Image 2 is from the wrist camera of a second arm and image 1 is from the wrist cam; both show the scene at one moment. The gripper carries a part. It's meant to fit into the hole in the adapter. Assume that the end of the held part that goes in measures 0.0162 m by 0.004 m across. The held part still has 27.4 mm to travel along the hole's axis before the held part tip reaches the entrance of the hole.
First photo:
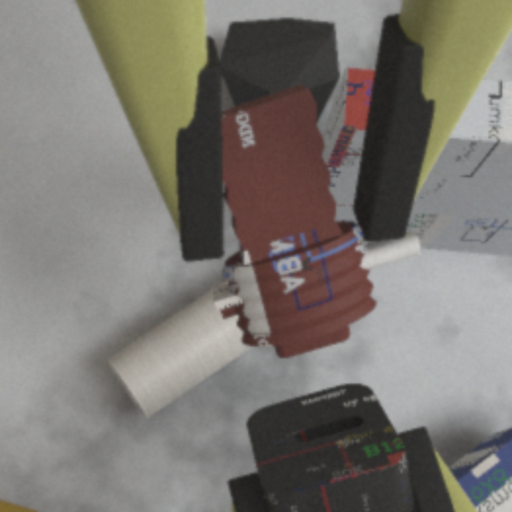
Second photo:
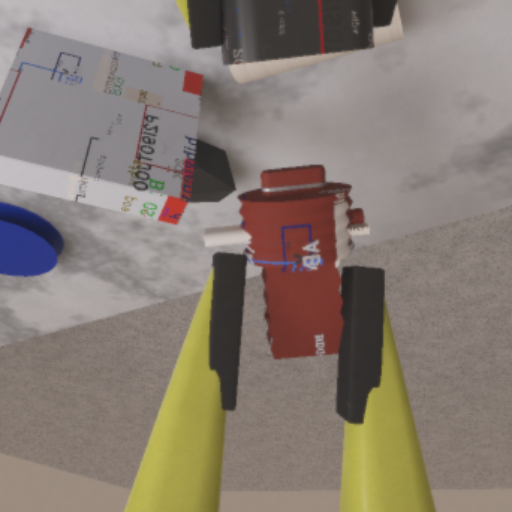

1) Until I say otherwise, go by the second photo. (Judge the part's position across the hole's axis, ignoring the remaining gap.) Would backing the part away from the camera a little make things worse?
No
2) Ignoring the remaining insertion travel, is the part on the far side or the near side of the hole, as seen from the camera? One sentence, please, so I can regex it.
It is on the near side.
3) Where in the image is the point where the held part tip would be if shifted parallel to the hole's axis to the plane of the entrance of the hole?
[284, 58]
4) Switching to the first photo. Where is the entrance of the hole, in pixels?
[328, 429]
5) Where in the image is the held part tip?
[313, 346]
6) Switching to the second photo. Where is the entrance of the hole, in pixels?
[280, 58]
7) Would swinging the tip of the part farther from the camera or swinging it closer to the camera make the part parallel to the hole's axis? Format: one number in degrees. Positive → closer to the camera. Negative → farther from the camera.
-1
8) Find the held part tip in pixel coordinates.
[292, 168]
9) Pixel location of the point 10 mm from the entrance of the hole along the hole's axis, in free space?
[283, 97]
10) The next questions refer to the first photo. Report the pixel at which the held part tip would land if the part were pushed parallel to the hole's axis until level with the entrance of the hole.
[337, 446]
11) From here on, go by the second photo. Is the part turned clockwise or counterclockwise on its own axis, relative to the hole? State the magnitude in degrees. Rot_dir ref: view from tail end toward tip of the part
0°
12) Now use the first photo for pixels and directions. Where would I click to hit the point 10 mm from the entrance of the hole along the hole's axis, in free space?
[320, 395]
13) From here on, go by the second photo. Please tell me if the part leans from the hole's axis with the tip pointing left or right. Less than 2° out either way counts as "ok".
ok
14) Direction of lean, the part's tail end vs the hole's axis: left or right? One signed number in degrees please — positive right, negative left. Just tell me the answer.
0
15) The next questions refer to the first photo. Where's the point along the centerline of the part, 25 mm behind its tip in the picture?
[287, 236]
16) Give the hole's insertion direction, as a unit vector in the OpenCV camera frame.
[0.30, 0.81, 0.50]
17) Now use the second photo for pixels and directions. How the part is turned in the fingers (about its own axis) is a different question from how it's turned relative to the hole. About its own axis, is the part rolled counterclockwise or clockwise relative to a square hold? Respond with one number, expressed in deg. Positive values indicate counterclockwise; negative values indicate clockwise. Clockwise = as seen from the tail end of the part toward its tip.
-1
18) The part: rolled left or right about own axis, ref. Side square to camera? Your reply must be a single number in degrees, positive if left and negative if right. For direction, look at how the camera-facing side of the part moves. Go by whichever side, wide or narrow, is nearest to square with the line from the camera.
-9
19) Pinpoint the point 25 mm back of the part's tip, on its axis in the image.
[299, 261]
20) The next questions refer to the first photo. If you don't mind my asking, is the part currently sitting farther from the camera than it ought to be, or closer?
closer
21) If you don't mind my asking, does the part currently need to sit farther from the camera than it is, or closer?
farther
